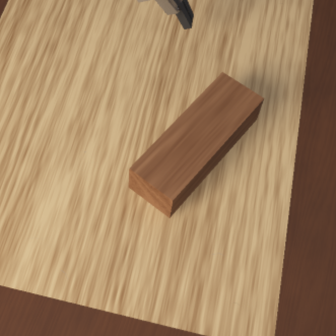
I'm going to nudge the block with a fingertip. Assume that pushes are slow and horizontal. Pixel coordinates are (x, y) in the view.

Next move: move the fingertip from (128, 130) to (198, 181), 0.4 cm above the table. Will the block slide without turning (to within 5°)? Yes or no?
No
